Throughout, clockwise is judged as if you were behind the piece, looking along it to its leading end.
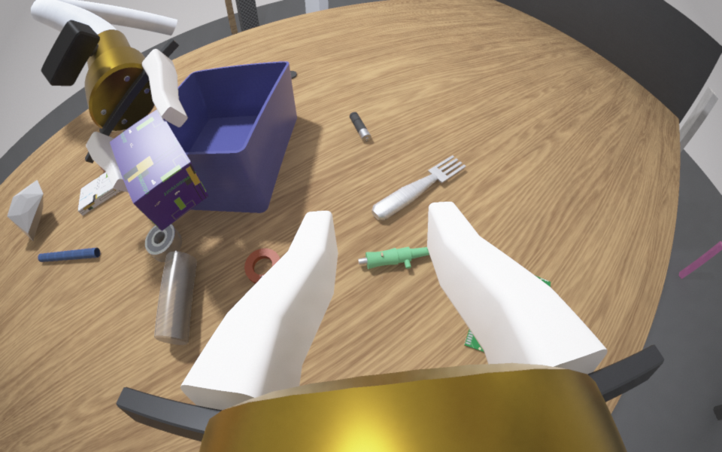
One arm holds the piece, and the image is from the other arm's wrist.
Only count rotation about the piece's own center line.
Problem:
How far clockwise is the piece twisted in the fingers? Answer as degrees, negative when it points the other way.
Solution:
-27
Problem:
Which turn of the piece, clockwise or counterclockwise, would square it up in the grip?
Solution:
clockwise
